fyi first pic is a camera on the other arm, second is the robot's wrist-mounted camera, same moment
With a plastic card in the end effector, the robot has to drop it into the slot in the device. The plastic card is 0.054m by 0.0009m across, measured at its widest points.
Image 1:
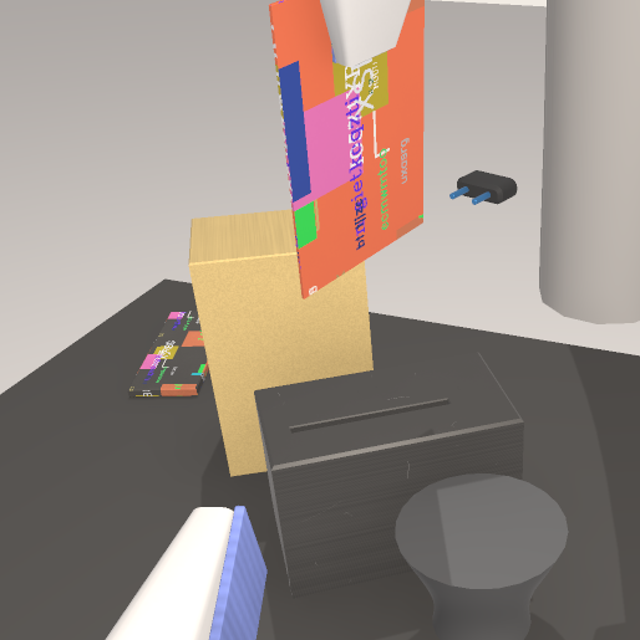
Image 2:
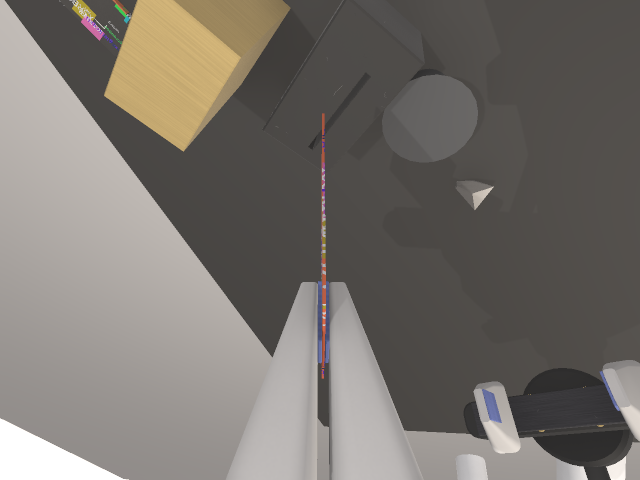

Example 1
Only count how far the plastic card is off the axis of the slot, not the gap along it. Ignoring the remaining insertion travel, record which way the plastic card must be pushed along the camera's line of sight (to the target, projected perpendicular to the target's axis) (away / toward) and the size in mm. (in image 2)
Away, 2.3 mm
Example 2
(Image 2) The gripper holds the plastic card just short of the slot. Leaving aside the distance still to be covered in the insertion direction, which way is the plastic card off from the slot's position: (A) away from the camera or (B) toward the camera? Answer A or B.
B
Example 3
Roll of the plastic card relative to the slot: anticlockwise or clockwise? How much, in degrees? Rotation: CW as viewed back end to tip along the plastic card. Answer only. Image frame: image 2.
anticlockwise, 34°
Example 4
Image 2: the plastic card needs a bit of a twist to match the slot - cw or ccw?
cw
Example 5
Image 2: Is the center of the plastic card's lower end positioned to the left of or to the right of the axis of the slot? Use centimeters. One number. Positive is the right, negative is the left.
0.09
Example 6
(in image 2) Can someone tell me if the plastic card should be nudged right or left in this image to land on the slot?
It should be nudged left.
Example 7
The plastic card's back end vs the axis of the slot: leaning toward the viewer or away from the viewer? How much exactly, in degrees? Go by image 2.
away, 5°
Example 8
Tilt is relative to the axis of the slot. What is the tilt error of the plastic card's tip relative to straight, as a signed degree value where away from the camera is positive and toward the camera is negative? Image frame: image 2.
-5°
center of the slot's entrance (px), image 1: (371, 415)
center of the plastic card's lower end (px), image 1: (365, 259)
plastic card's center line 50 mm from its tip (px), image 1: (358, 110)
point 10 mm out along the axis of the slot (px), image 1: (369, 391)
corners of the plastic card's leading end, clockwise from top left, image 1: (305, 296), (418, 224), (420, 225), (307, 297)
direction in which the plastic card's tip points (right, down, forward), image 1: [-0.04, 0.71, 0.71]
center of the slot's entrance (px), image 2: (336, 114)
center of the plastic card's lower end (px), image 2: (322, 166)
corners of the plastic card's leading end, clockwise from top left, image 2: (321, 116), (324, 116), (323, 206), (321, 206)
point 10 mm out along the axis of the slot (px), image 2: (334, 122)
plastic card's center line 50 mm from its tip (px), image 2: (322, 254)
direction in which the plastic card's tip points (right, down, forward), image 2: [0.00, -0.77, 0.63]
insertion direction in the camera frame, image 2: [0.16, -0.68, 0.72]
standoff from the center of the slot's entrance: 5.91 cm
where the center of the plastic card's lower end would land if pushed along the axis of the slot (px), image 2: (339, 111)
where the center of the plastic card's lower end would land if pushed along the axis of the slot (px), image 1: (378, 413)
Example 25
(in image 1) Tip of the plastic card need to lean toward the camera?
Yes
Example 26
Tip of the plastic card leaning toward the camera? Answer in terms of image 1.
No
